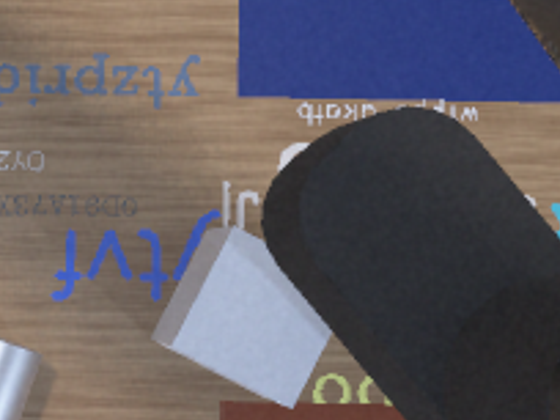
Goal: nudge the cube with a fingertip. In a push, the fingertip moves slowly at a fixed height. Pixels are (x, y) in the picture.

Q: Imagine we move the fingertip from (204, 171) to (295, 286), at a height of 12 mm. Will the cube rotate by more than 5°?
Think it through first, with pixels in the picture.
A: In the picture, it goes mostly down.
The center of mass is at (247, 314). Projected to the push's height, it's at (240, 313).
The push's line passes right of the center of mass.
Pushing down, right of the center of mass, turns it clockwise.
Answer: Yes
